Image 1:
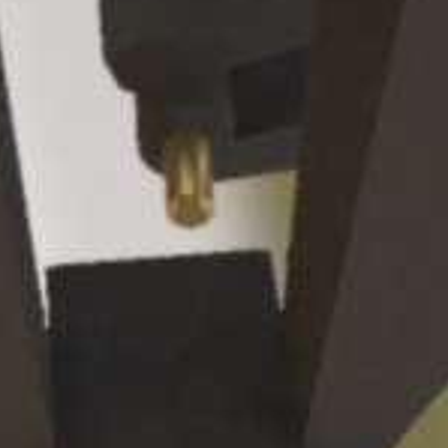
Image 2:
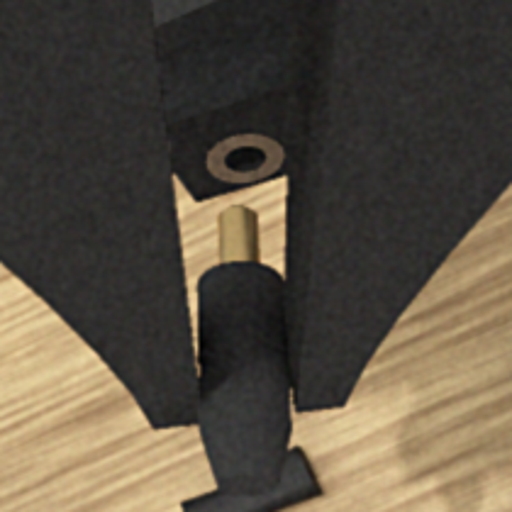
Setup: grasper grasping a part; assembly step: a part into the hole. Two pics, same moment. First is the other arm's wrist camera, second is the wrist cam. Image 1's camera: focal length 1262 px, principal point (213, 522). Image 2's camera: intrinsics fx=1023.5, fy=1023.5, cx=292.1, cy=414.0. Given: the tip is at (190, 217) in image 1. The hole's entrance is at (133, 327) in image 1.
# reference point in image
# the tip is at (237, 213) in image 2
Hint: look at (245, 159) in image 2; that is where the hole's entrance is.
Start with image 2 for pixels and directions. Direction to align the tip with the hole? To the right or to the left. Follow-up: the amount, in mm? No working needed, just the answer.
right, 2.0 mm
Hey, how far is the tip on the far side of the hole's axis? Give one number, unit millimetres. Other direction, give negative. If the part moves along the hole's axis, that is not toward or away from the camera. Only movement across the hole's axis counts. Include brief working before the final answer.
Image 2: tip at (237, 213), hole at (245, 159)
Image 1: tip at (190, 217), hole at (133, 327)
Let g be the gap along the axis, d the offset away from image 2's camera, and s the offset to the right in image 2
s ≈ -2.0 mm
In image 2 it looks 6.8 mm out along the axis: 0.8 g + 0.6 d = 6.8
In image 1 it looks 7.5 mm across the axis (right is positive): -0.97 d - 0.25 s = 7.5
Solving: g = 13.9 mm, d = -7.2 mm
=> -7.2
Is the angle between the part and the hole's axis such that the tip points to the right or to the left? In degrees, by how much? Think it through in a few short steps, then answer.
Tip at (237, 213)
30 mm back along its center line: (245, 419)
If it were straight, that would be at (264, 420)
The difference has a component of 18.4 px to the left
At about 8.26 px/mm, that's 18.4 / 8.26 = 2.2 mm
Its back end leans asin(2.2 / 30) = 4° that way, so its tip points to the right
=> right, 4°
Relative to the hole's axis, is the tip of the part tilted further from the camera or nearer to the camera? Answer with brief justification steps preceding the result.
Tip at (237, 213)
30 mm back along its center line: (245, 419)
If it were straight, that would be at (264, 420)
The difference has a component of 3.1 px nearer to the camera
At about 3.14 px/mm, that's 3.1 / 3.14 = 1.0 mm
Its back end leans asin(1.0 / 30) = 2° that way, so its tip points further from the camera
=> further
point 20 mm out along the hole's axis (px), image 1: (117, 178)
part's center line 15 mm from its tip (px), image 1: (183, 119)
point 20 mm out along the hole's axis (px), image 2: (261, 279)
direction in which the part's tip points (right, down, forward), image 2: [-0.05, -0.91, 0.41]
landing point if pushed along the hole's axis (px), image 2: (227, 129)
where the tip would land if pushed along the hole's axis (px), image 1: (204, 321)
